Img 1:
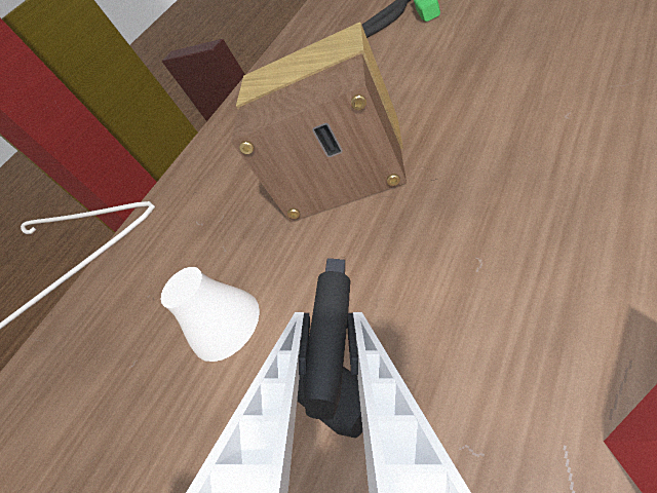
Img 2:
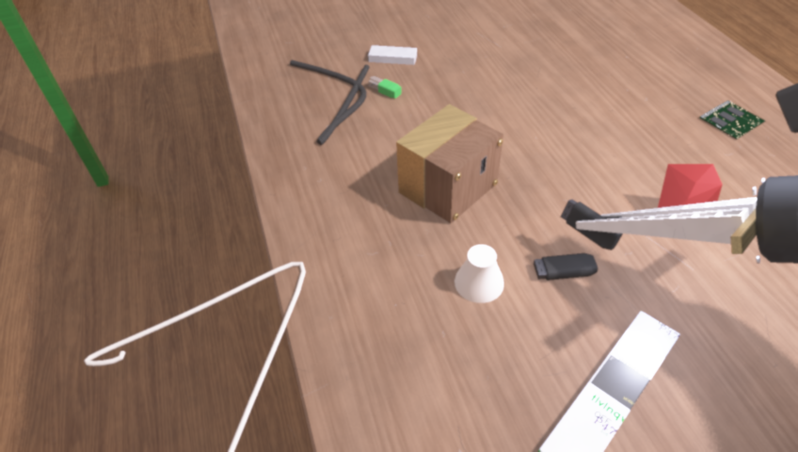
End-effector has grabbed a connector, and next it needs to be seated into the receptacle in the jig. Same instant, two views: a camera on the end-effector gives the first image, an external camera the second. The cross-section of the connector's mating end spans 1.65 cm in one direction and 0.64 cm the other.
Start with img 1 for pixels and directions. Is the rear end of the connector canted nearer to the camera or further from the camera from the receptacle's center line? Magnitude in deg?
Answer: 2° further
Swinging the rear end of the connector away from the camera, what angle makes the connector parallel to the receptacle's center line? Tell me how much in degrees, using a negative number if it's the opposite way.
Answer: -2
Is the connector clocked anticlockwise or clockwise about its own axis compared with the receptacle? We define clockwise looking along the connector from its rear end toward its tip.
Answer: clockwise
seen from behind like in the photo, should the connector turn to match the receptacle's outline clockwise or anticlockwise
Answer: anticlockwise
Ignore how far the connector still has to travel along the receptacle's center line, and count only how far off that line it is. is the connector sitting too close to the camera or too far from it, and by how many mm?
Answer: too close to the camera, 1.4 mm
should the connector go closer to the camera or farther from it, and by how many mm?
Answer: farther from the camera, 1.4 mm
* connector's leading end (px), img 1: [336, 272]
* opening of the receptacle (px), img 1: [327, 140]
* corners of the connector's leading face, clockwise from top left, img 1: [326, 257], [345, 259], [344, 286], [327, 285]
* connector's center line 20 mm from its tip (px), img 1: [330, 322]
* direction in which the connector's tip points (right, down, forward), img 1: [0.11, -0.77, 0.63]
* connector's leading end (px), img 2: [566, 207]
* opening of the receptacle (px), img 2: [483, 165]
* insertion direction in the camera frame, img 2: [-0.73, -0.49, 0.47]
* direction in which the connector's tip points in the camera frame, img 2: [-0.65, -0.55, 0.53]
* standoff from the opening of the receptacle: 81.0 mm
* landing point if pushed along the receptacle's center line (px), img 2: [485, 163]
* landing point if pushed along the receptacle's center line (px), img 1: [334, 138]
